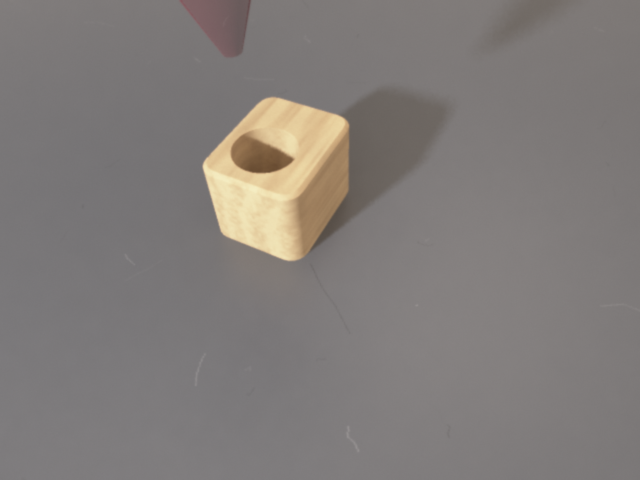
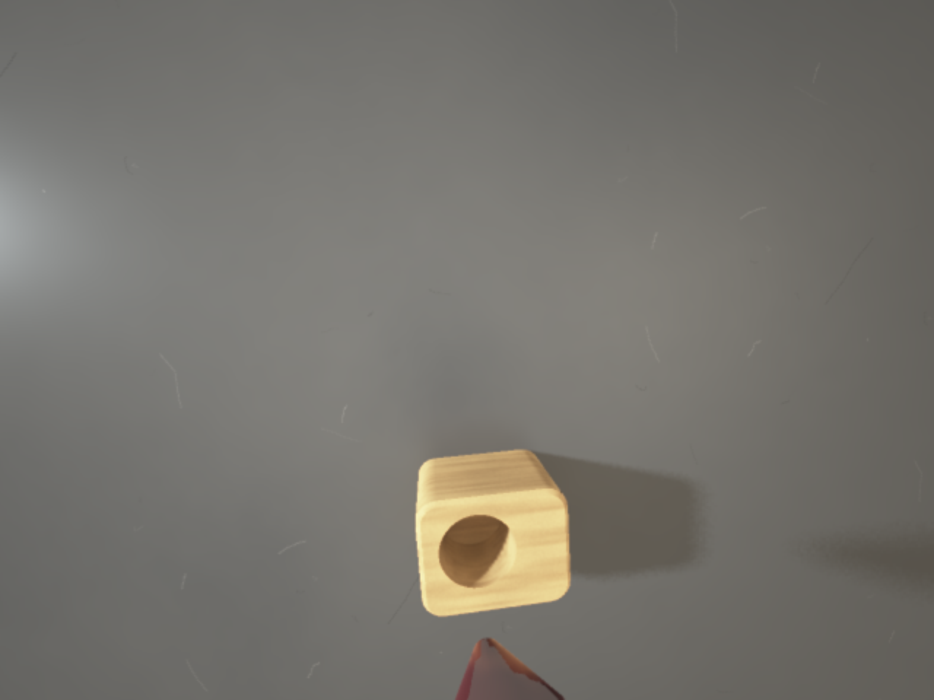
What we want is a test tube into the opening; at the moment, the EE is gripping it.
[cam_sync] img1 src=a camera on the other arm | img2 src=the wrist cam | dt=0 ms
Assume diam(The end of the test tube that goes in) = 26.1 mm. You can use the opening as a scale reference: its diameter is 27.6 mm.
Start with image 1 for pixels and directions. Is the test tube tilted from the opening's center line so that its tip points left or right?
Right

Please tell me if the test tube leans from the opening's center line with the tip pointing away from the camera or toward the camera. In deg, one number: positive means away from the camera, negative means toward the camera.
-7

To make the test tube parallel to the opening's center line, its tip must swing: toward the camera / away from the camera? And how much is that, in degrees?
7 degrees away
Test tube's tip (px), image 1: (232, 52)
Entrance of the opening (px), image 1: (264, 149)
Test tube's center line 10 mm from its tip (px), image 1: (225, 23)
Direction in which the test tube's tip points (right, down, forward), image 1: [0.13, 0.70, 0.70]
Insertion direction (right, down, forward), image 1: [0.04, 0.63, 0.78]
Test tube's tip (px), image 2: (486, 651)
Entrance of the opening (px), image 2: (477, 551)
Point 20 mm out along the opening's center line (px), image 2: (486, 594)
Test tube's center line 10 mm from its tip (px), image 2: (495, 688)
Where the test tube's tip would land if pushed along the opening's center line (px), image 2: (468, 540)
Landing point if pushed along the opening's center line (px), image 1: (250, 150)
